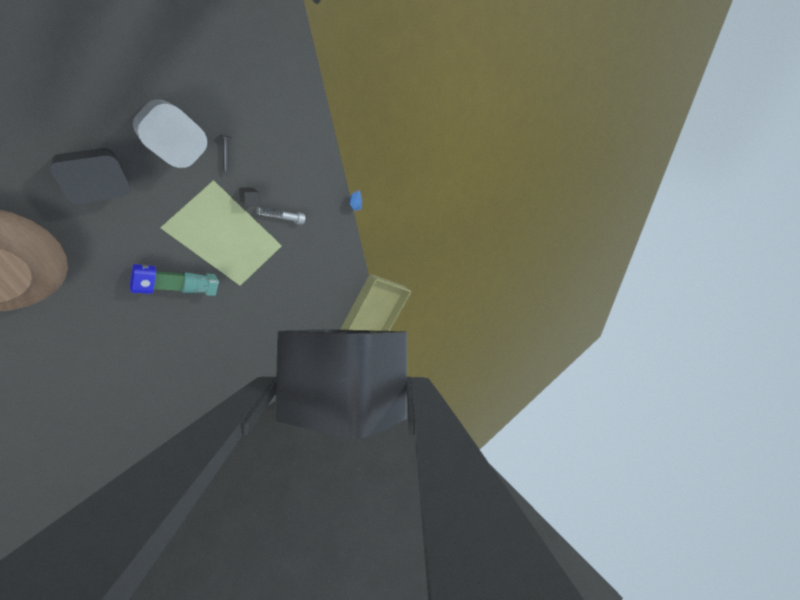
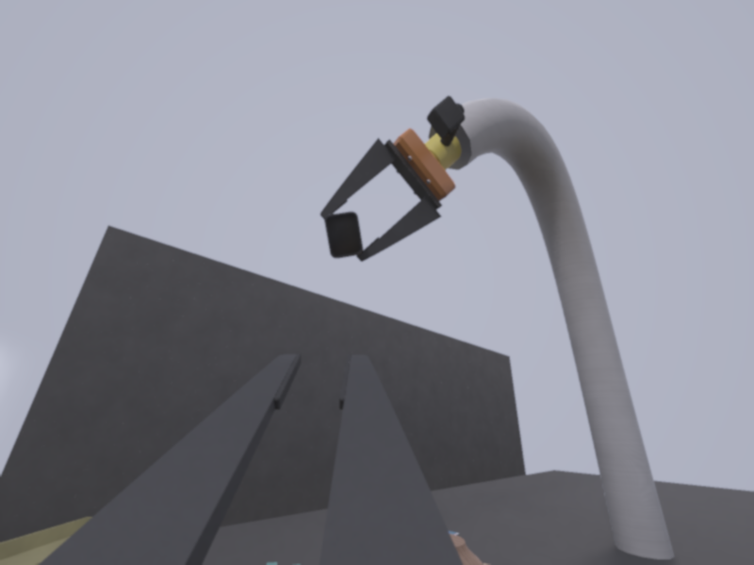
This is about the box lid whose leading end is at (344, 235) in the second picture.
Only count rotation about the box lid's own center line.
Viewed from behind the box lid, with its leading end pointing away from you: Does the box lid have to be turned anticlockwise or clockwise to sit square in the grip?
clockwise
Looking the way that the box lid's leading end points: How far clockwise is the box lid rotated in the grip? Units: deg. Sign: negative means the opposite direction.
-32
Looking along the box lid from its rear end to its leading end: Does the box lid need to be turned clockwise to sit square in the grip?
yes
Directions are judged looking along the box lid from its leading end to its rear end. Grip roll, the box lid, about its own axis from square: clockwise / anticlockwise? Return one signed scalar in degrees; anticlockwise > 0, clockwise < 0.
-32
